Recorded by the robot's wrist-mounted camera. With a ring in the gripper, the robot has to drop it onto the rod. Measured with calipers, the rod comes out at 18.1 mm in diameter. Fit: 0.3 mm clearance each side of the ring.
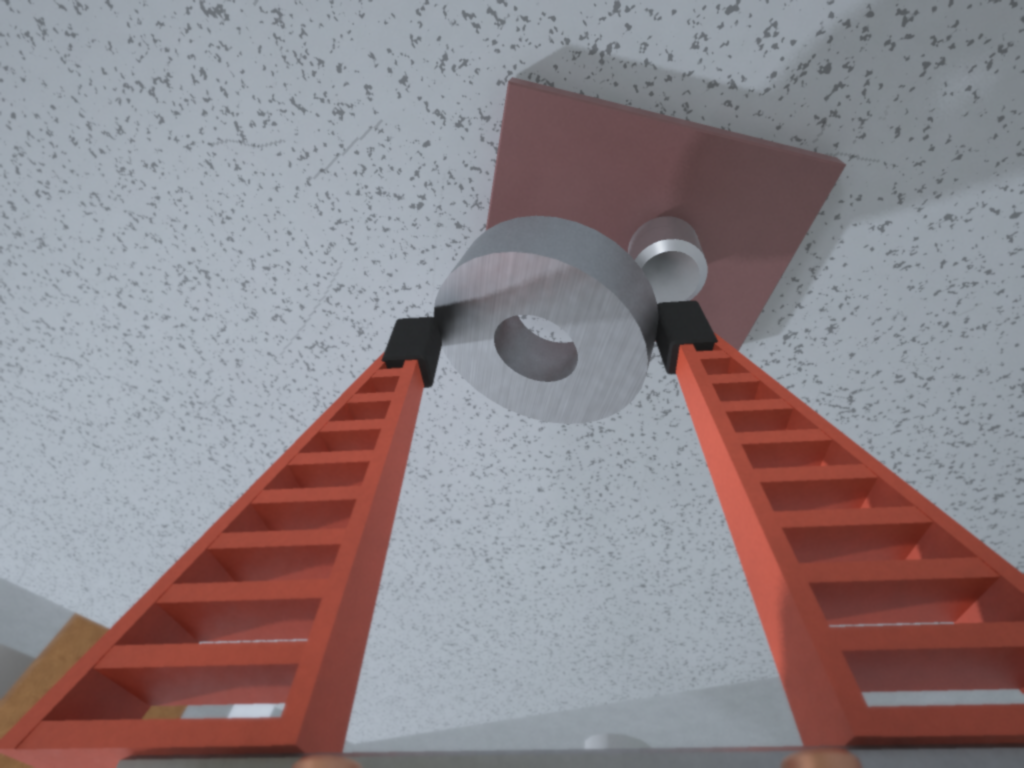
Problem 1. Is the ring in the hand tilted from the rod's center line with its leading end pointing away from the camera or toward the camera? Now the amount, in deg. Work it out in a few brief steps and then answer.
Leading end at (553, 311)
10 mm back along its center line: (540, 339)
If it were straight, that would be at (549, 334)
The difference has a component of 5.4 px away from the camera
At about 3.97 px/mm, that's 5.4 / 3.97 = 1.4 mm
Its tail end leans asin(1.4 / 10) = 8° that way, so its leading end points toward the camera
Answer: Toward, 8°

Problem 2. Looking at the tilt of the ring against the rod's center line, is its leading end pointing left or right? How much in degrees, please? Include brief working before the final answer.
Leading end at (553, 311)
10 mm back along its center line: (540, 339)
If it were straight, that would be at (549, 334)
The difference has a component of 10.2 px left
At about 4.63 px/mm, that's 10.2 / 4.63 = 2.2 mm
Its tail end leans asin(2.2 / 10) = 13° that way, so its leading end points right
Answer: Right, 13°

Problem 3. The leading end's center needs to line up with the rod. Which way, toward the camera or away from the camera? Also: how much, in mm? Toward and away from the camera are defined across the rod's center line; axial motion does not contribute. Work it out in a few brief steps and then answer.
Leading end at (553, 311), rod at (668, 279)
Gap along the axis ≈ 12.9 mm
Pushed straight on, it lands at (557, 285)
Its miss has a component of 0.8 px away from the camera
Scale that way ≈ 3.75 px/mm
Offset = 0.8 / 3.75 = 0.2 mm
Answer: Toward, 0.2 mm

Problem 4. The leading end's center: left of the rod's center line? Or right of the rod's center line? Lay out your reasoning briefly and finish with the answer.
Leading end at (553, 311), rod at (668, 279)
Gap along the axis ≈ 12.9 mm
Pushed straight on, it lands at (557, 285)
Its miss has a component of 110.8 px left
Scale that way ≈ 4.18 px/mm
Offset = 110.8 / 4.18 = 26.5 mm
Answer: Left

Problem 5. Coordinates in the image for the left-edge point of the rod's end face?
(638, 280)

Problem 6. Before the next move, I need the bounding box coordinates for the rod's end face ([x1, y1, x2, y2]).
[638, 251, 699, 305]

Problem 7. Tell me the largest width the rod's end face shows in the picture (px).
63 px

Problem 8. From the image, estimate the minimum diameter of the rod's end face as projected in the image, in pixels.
53 px

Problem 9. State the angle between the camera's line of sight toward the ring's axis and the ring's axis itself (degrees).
42°
